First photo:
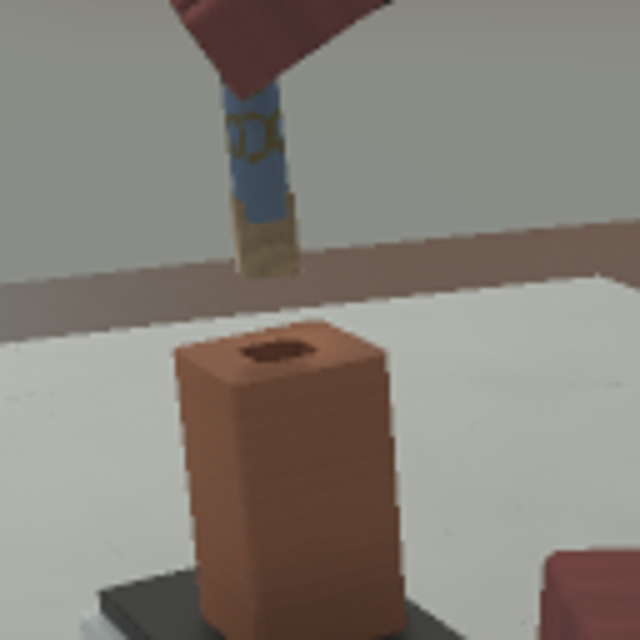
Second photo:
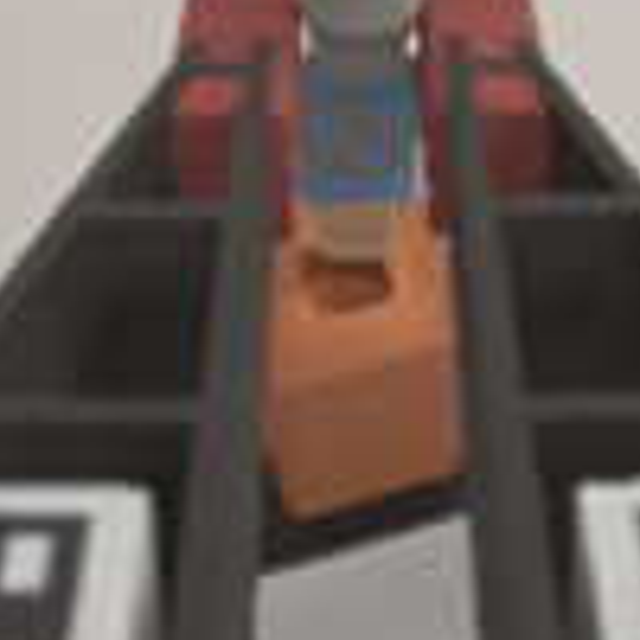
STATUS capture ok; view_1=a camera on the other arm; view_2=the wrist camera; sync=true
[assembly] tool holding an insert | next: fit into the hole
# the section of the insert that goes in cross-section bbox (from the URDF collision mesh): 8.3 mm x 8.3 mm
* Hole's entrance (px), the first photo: (278, 350)
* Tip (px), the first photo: (269, 271)
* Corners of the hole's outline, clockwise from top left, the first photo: (233, 349), (295, 336), (323, 351), (260, 364)
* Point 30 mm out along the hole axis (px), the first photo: (257, 137)
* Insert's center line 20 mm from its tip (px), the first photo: (254, 128)
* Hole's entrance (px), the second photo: (346, 275)
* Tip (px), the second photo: (357, 227)
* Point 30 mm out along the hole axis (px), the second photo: (342, 135)
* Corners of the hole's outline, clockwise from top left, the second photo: (294, 251), (372, 229), (399, 299), (318, 322)
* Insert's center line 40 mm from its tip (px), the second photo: (359, 8)
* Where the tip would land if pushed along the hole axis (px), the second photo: (357, 274)
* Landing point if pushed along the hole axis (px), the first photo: (276, 348)
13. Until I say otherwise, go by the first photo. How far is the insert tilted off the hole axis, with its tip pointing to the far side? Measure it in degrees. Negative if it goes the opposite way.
-1
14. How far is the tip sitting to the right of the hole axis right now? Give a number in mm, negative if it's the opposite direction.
-0.2
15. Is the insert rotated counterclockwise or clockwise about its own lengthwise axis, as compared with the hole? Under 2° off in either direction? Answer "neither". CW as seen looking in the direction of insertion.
Clockwise
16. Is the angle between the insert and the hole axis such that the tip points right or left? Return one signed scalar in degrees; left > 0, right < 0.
0
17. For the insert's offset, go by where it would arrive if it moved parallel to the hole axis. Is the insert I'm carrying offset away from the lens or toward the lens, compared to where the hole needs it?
It's offset away from the lens.
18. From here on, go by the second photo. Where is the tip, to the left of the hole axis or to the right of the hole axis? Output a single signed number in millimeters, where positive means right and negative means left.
1.3
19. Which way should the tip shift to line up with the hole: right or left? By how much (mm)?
Left, 1.3 mm
